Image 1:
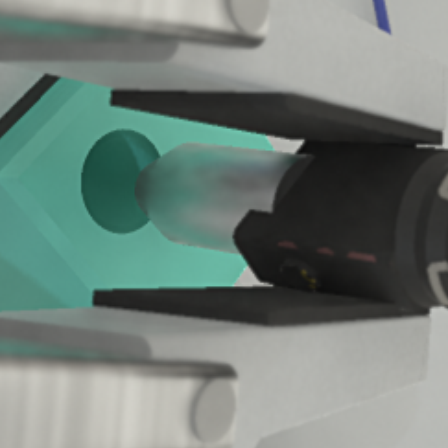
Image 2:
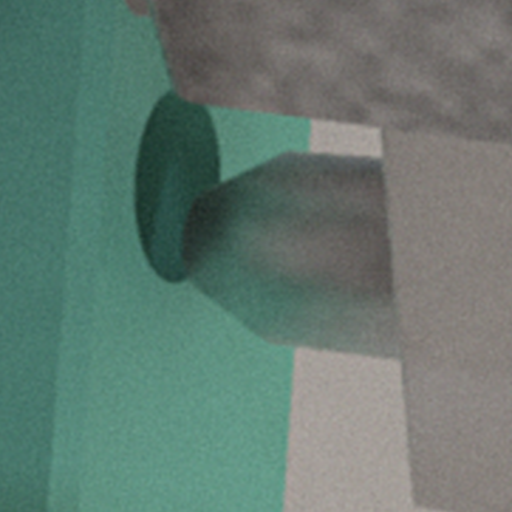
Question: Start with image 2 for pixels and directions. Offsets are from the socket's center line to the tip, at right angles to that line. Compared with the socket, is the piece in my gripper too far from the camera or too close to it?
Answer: It's too far from the camera.

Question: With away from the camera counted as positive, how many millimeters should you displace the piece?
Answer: -2.0 mm

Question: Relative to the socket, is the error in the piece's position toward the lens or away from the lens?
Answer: Away from the lens

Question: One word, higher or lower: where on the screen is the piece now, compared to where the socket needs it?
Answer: lower

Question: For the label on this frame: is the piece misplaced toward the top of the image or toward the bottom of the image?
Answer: Bottom

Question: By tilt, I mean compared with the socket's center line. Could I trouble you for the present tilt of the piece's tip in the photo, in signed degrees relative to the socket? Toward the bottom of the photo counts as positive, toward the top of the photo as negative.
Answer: -2°

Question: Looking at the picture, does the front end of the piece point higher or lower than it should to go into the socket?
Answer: higher

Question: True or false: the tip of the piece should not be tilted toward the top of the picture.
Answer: True

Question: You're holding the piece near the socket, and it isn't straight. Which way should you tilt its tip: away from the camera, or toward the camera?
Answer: toward
